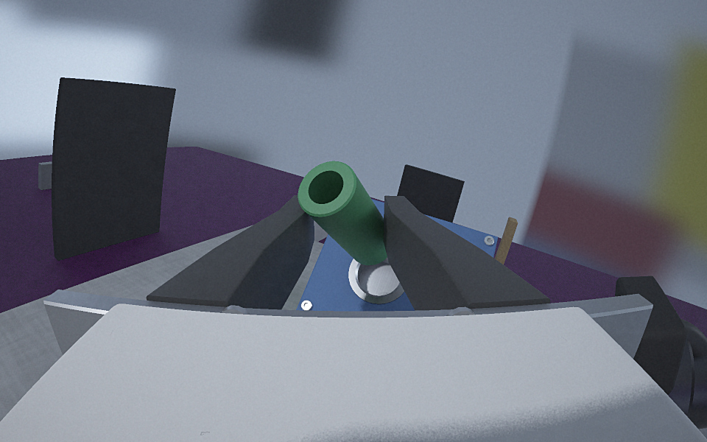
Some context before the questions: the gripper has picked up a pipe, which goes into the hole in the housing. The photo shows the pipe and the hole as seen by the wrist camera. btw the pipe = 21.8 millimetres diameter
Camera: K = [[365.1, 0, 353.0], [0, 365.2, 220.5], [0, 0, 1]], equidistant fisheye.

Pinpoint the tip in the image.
(371, 242)

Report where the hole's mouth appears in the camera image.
(379, 273)

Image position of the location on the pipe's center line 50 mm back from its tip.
(328, 191)

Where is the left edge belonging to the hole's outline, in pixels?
(357, 275)

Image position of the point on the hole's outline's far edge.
(377, 253)

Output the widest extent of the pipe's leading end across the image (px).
47 px

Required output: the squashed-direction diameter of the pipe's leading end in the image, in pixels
41 px

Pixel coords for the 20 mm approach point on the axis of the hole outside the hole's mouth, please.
(378, 262)

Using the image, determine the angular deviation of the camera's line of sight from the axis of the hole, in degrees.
17 degrees

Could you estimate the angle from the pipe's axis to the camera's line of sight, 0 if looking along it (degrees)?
27 degrees

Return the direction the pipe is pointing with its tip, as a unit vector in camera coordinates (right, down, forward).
[0.33, 0.41, 0.85]

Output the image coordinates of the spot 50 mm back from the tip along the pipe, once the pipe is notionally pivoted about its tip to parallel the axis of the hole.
(366, 188)

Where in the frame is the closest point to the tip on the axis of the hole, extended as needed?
(377, 244)

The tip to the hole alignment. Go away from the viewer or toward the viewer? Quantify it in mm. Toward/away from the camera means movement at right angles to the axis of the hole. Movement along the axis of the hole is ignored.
Toward, 0.8 mm

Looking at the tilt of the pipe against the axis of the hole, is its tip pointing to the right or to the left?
Right

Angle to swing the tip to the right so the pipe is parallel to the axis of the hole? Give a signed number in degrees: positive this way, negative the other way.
-15

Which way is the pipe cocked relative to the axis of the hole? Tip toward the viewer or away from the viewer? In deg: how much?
Toward, 1 degree
